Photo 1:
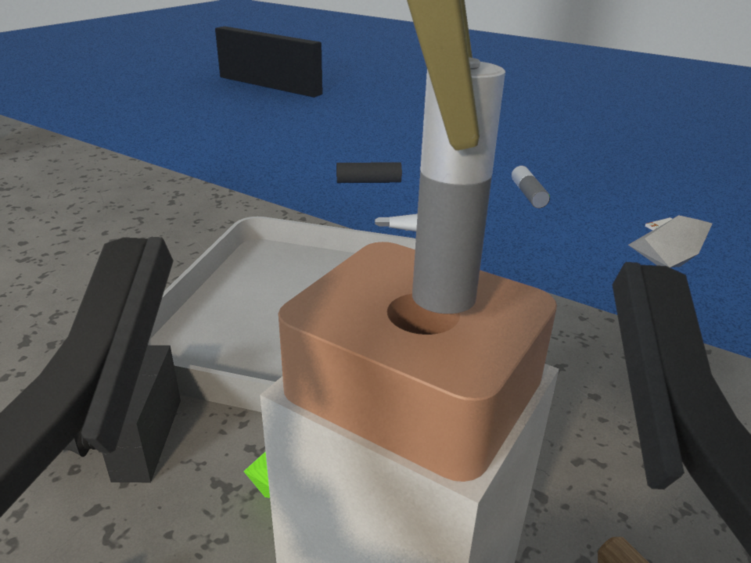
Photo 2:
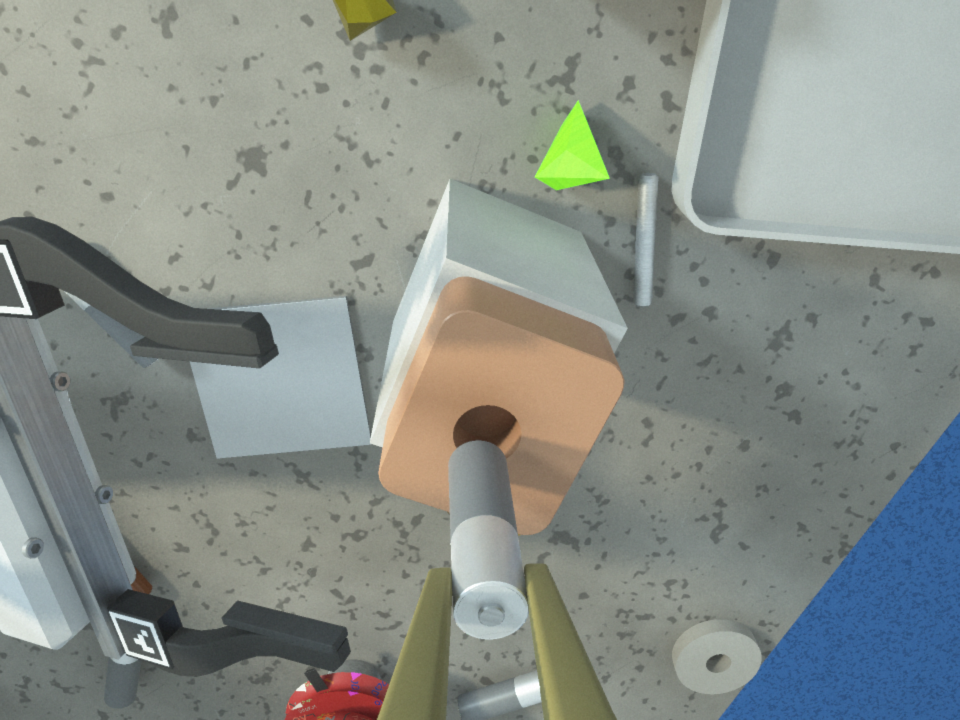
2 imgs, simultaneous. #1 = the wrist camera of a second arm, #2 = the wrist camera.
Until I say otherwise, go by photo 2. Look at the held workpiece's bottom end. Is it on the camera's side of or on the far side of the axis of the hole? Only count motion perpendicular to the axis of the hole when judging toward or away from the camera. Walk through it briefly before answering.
Photo 2: tip at (477, 464), hole at (487, 435)
Photo 1: tip at (443, 297), hole at (423, 312)
Let g be the gap along the axis, d the offset away from photo 2's camera, and s the offset to the right in photo 2
s ≈ -2.7 mm
In photo 2 it looks 7.0 mm out along the axis: 0.52 g + 0.86 d + 0.01 s = 7.0
In photo 1 it looks 3.7 mm out along the axis: 0.83 g - 0.01 d + 0.56 s = 3.7
Solving: g = 6.3 mm, d = 4.3 mm
Answer: far side

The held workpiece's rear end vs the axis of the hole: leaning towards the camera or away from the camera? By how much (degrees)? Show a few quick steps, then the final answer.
If it were straight, the held workpiece would be seen about 33° from end-on
It's seen about 33° from end-on
Its rear end leans 33 - 33 = 0°
Answer: 0 degrees

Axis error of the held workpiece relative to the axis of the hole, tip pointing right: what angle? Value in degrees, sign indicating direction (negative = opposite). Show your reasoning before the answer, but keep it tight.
Tip at (477, 464)
50 mm back along its center line: (491, 612)
If it were straight, that would be at (483, 612)
The difference has a component of 8.0 px right
At about 5.35 px/mm, that's 8.0 / 5.35 = 1.5 mm
Its rear end leans asin(1.5 / 50) = 2° that way, so its tip points left
Answer: -2
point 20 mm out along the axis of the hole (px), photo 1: (429, 237)
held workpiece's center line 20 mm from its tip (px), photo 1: (451, 216)
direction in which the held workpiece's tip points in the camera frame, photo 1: [-0.03, 0.87, 0.50]
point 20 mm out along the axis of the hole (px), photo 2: (490, 481)
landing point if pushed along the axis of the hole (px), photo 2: (476, 450)
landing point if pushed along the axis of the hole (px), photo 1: (441, 321)

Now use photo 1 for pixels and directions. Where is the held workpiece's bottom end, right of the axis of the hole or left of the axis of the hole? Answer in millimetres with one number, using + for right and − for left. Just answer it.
4.4

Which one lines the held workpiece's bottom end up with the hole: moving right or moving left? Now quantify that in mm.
4.4 mm left
